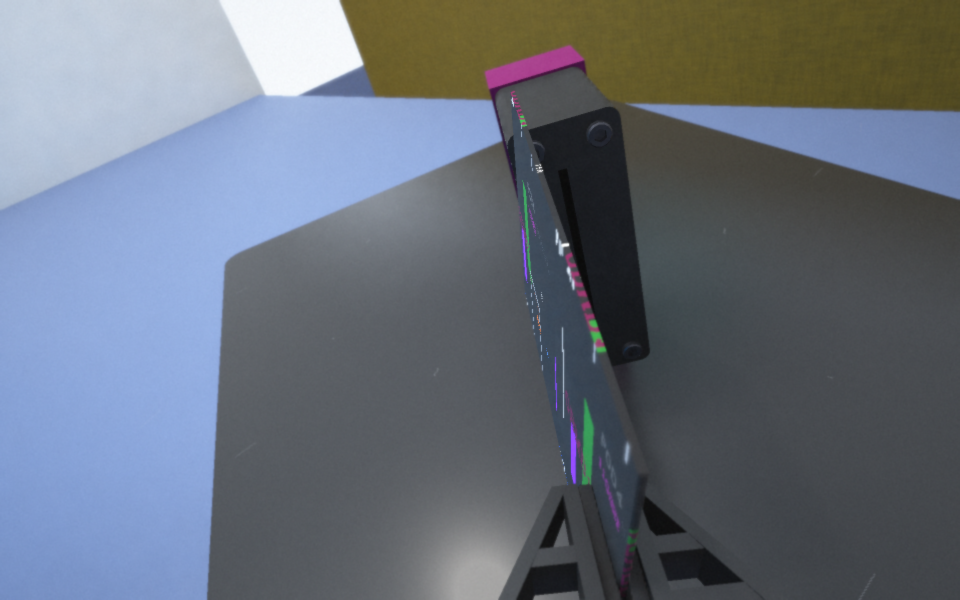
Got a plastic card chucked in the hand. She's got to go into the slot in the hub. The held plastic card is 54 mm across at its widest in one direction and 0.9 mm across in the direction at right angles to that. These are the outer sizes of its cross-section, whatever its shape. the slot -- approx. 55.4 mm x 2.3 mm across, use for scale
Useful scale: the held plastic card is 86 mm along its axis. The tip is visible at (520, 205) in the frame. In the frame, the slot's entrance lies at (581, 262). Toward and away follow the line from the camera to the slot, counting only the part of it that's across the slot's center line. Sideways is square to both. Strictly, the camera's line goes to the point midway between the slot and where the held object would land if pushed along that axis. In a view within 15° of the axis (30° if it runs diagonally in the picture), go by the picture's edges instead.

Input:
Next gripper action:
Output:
Tilt the plastic card's back end 7° toward the camera, pivoting on its tip. Roll it 9° counterclockwise, as seen from its back end. Move the plastic card 10 mm right and 27 mm away from the camera. Then slide it straight in.
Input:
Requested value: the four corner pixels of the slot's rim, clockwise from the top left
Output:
(557, 171), (567, 168), (599, 336), (592, 338)
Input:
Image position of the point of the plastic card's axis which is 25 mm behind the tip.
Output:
(537, 271)
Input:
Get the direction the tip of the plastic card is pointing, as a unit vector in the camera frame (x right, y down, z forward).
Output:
[-0.08, -0.66, 0.75]
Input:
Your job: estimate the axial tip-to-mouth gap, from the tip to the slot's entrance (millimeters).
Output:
9
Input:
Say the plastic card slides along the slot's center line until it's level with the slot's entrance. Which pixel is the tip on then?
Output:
(516, 190)
